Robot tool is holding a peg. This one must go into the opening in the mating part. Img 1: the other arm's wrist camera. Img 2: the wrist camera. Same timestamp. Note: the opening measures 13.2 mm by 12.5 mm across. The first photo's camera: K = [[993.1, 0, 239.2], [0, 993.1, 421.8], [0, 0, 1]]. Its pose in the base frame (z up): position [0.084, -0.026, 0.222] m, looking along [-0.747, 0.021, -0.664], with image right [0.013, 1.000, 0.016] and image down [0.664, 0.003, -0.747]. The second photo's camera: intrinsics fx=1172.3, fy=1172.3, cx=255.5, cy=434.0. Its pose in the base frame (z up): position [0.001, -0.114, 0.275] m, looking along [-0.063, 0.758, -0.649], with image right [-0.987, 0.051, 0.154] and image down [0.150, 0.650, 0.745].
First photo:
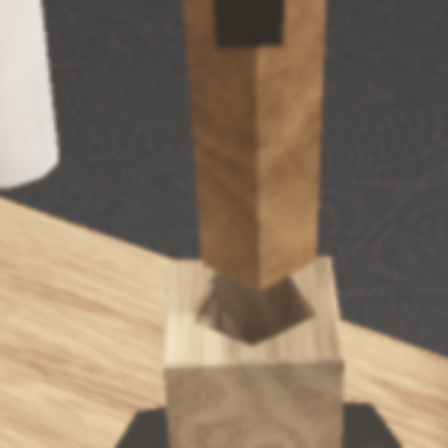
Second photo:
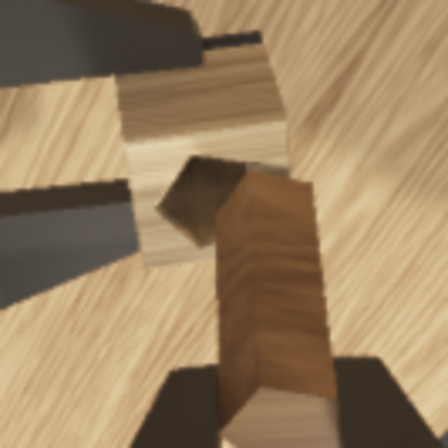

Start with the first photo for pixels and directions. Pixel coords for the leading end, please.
[258, 252]
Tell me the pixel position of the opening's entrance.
[251, 305]
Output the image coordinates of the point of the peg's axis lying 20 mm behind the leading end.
[255, 92]
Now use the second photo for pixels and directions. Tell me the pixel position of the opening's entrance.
[213, 200]
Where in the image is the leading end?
[269, 212]
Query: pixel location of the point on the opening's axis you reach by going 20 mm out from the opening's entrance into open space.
[235, 302]
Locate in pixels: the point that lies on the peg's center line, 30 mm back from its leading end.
[281, 381]
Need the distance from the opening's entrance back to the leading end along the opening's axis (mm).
3 mm
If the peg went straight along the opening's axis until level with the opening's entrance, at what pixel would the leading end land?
[266, 199]
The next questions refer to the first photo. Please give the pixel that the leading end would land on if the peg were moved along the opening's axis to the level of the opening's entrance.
[258, 272]
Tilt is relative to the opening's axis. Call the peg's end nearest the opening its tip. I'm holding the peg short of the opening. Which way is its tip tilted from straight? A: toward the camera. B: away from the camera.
B
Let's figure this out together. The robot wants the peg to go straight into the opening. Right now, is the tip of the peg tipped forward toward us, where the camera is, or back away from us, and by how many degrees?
Back away from us, 6.7 degrees.
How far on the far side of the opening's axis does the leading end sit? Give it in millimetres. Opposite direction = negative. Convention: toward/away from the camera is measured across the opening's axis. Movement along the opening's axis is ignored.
7
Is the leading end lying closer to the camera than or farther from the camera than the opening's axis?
farther
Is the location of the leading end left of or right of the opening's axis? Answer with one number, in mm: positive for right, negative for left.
1
